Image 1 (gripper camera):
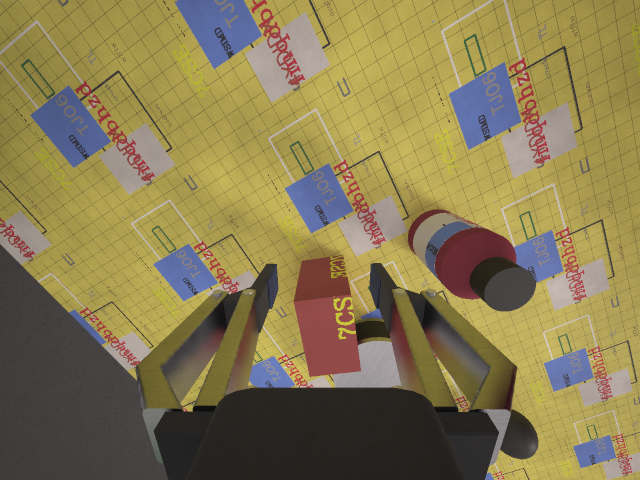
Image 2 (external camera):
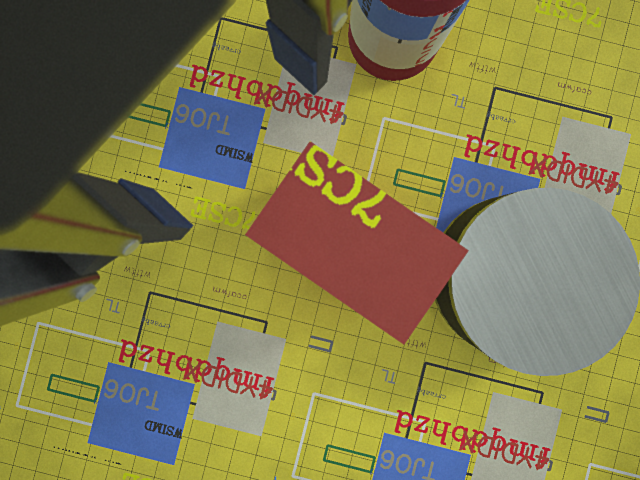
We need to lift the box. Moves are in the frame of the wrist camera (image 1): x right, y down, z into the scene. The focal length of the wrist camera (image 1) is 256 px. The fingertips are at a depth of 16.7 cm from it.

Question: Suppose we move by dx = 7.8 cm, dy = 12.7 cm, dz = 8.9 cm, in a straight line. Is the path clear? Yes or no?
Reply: No

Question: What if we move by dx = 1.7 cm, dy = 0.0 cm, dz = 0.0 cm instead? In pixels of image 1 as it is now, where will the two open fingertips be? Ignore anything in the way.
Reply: (304, 276) and (396, 276)

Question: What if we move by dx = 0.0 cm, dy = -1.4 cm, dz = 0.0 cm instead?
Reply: (277, 255) and (369, 255)

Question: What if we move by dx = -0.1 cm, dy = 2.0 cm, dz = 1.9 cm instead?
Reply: (280, 300) and (362, 300)

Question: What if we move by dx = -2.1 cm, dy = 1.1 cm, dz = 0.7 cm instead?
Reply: (247, 291) and (336, 291)
